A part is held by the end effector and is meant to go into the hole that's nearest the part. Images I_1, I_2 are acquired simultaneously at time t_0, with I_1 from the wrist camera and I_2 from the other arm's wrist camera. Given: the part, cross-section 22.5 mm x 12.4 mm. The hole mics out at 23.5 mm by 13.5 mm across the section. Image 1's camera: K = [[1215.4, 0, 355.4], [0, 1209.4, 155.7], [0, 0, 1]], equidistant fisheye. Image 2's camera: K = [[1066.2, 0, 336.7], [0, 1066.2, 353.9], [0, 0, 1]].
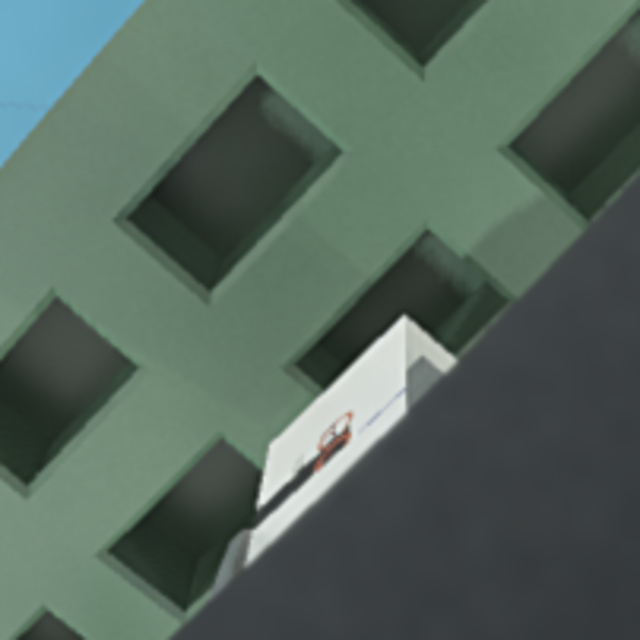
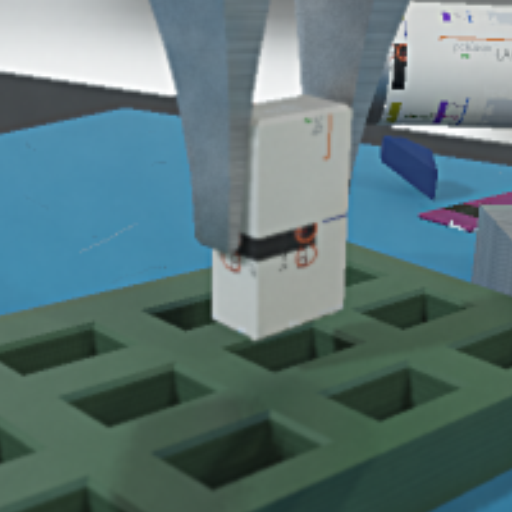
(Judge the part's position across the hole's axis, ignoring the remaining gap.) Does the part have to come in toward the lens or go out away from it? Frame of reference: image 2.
out
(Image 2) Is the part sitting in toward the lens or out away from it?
in
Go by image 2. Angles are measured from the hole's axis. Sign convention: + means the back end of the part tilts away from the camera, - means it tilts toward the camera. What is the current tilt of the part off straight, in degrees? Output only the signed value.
-3
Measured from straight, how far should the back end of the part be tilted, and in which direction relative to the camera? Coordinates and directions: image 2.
3°, away from the camera
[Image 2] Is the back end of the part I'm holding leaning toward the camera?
Yes.
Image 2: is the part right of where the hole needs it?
no
